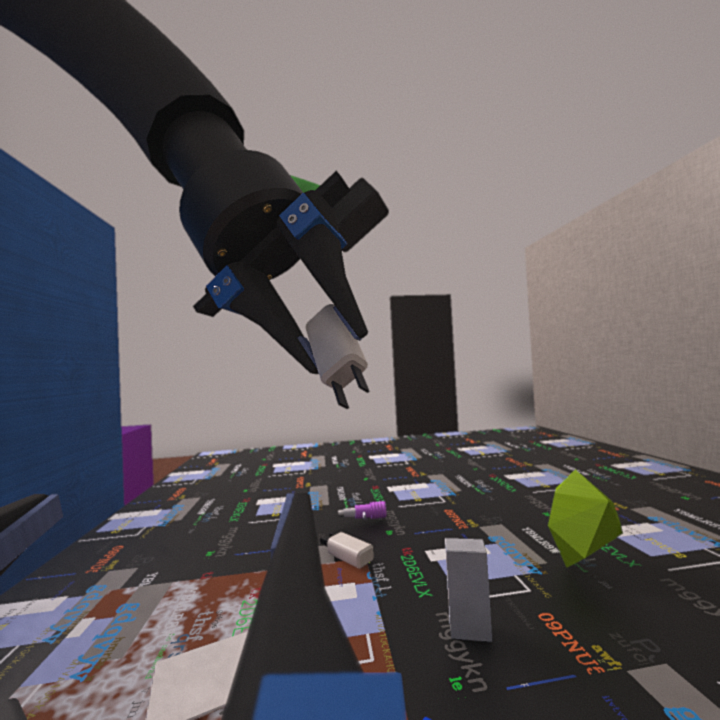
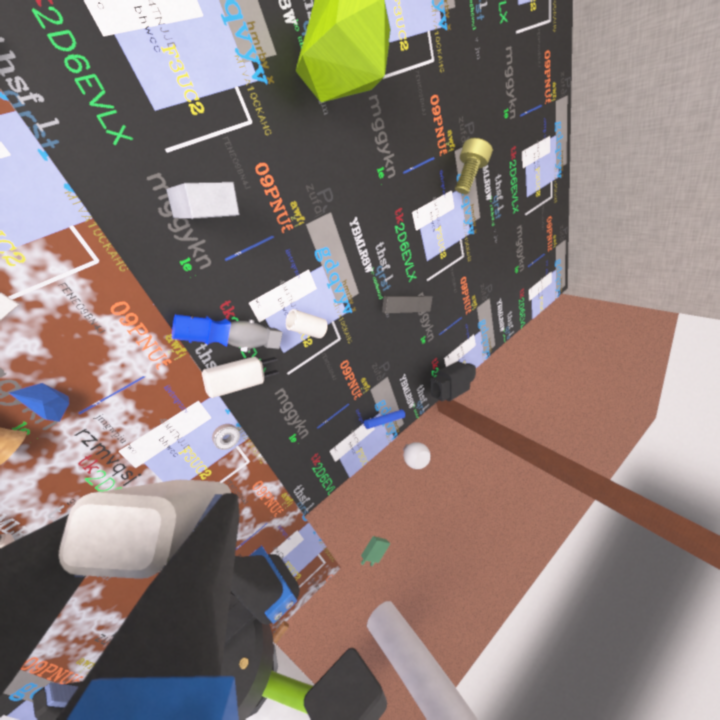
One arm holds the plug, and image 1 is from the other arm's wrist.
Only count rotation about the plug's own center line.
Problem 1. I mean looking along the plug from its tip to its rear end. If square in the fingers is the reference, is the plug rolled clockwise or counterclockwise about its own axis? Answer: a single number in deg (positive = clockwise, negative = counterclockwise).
-4
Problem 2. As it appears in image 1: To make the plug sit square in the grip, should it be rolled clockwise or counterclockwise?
Clockwise
